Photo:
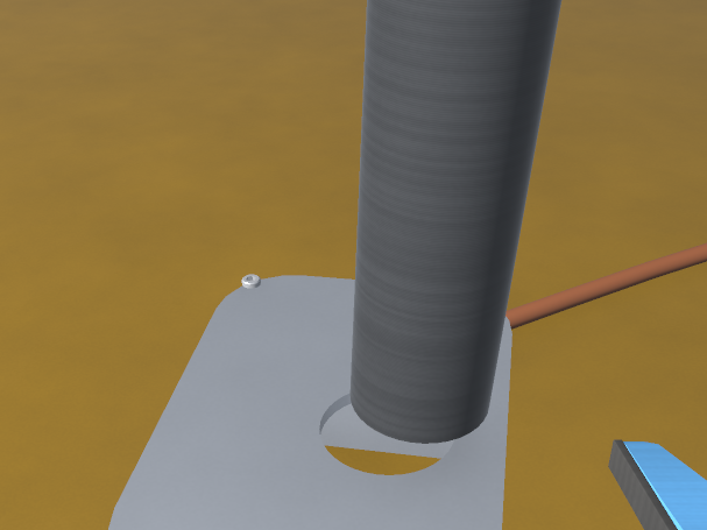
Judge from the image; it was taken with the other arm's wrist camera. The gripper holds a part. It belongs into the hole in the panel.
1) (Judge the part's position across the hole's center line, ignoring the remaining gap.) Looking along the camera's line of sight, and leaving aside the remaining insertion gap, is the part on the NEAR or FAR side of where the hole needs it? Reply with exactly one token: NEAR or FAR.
NEAR
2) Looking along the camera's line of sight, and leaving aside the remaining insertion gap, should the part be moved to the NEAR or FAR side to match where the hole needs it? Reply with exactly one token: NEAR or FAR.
FAR
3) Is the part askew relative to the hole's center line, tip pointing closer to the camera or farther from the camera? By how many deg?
0 degrees
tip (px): (419, 396)
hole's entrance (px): (386, 428)
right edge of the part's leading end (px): (489, 401)
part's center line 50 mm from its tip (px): (448, 133)
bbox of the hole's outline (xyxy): [319, 386, 455, 475]
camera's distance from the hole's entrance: 17.4 cm
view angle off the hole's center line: 49 degrees
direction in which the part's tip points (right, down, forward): [0.00, 0.75, 0.66]
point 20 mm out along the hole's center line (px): (389, 344)
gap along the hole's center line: 11.0 mm
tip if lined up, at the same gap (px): (388, 383)
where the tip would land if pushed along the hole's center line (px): (416, 441)
